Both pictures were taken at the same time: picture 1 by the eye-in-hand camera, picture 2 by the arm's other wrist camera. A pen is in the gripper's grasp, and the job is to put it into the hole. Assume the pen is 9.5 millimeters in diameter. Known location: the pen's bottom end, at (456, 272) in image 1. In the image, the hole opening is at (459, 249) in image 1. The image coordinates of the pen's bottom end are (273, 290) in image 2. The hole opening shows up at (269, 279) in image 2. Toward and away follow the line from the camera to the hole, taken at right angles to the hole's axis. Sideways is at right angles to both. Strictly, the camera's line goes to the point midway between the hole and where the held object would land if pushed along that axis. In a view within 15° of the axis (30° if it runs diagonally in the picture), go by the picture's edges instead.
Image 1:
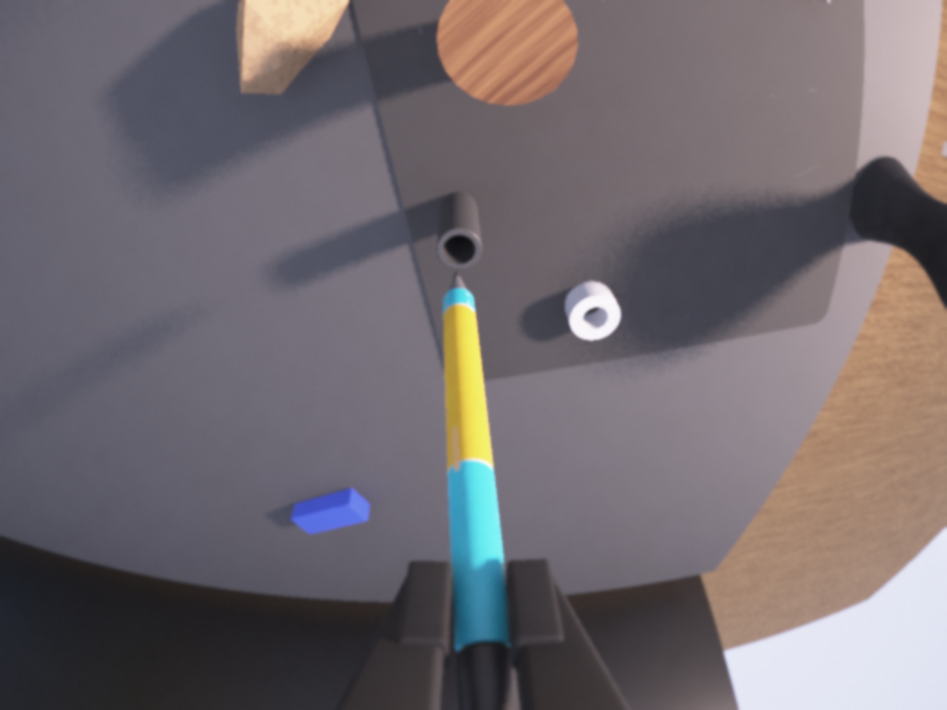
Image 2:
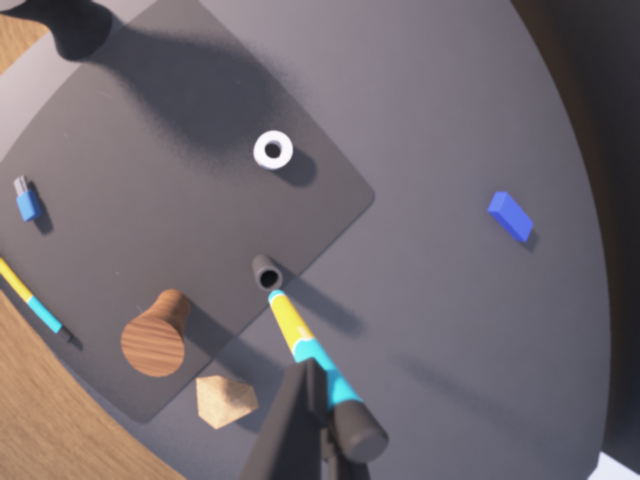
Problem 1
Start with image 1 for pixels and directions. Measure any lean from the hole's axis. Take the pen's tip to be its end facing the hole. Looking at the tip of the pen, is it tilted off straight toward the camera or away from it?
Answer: Toward
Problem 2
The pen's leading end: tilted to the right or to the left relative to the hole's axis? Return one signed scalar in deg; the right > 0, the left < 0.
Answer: -2
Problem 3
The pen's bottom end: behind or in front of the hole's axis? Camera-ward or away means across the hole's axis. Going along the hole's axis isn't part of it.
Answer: in front
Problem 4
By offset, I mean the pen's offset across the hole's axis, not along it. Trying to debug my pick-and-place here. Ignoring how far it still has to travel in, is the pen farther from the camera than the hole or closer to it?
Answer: Closer
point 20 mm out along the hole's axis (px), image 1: (459, 273)
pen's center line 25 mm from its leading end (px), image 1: (458, 311)
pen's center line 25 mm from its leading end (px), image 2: (279, 302)
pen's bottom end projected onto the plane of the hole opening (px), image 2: (269, 281)
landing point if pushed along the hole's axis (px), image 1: (456, 247)
